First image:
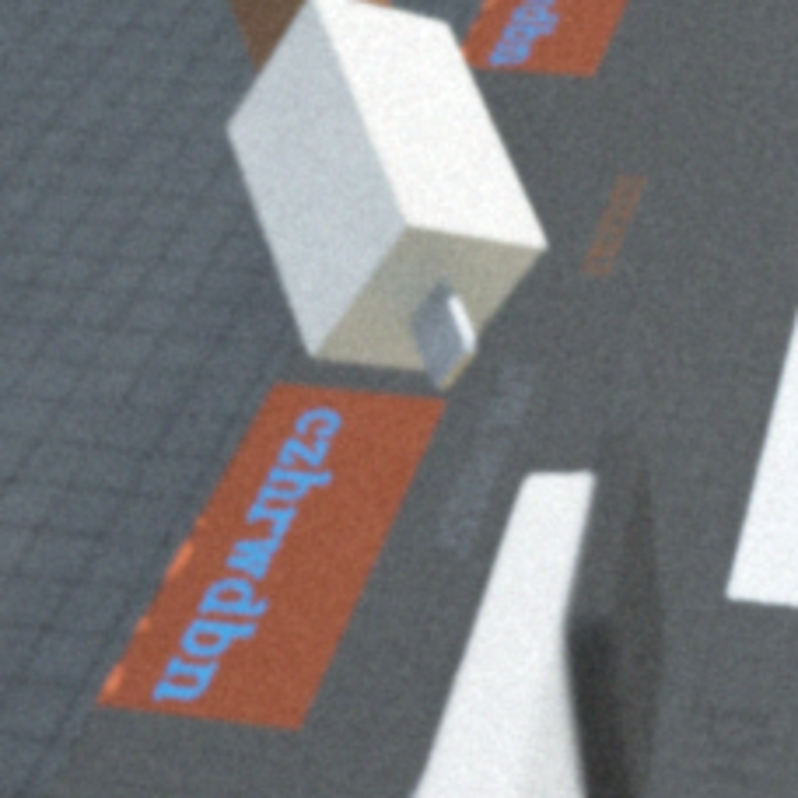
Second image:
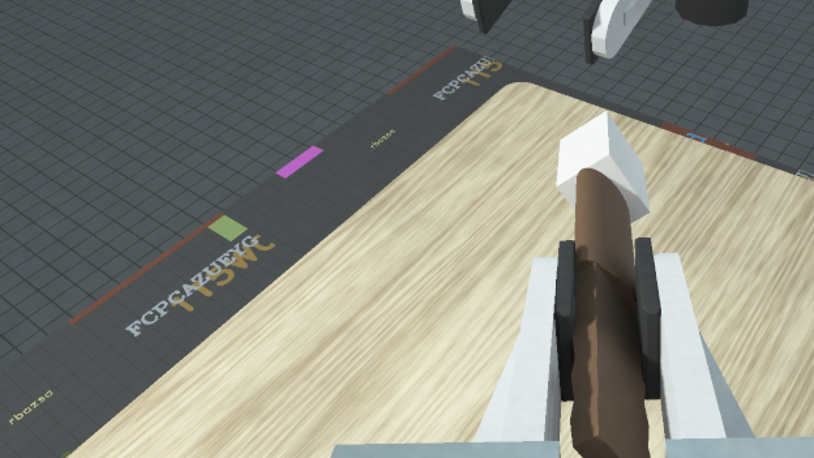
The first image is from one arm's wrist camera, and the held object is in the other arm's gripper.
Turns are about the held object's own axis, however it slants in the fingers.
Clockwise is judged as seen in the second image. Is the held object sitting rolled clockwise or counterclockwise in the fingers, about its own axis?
Counterclockwise

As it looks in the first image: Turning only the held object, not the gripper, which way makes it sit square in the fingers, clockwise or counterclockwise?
Counterclockwise

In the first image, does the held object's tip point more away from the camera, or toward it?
Toward
